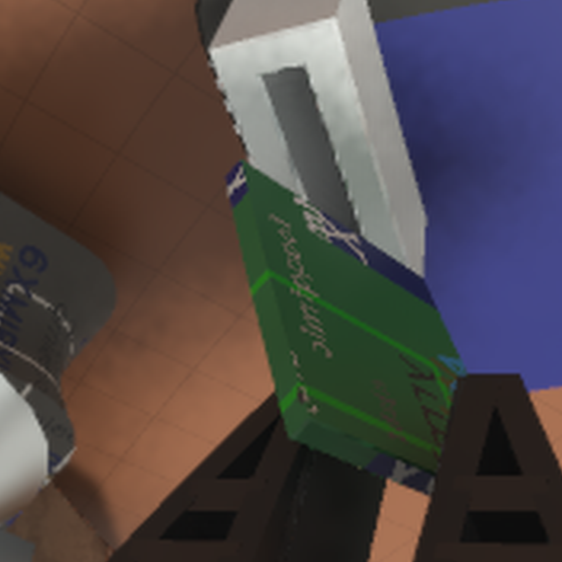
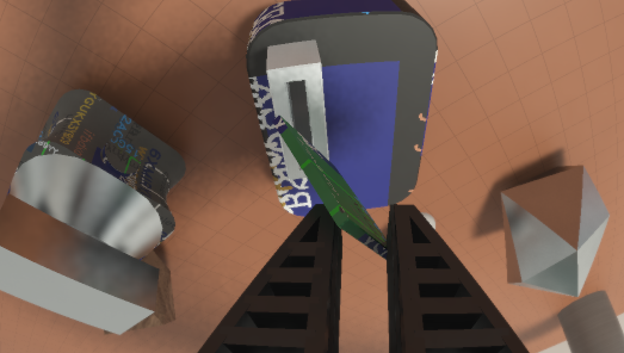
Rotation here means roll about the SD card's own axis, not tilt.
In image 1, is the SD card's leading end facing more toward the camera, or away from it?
Away

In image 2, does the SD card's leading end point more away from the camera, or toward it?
Away

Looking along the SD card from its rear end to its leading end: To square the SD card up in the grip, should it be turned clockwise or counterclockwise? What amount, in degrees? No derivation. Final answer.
29° clockwise

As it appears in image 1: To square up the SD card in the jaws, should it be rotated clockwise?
Yes

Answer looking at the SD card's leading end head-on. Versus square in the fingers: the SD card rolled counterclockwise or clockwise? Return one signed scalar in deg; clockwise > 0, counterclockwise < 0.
29

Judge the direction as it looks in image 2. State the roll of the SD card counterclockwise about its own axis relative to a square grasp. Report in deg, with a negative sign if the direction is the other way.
29
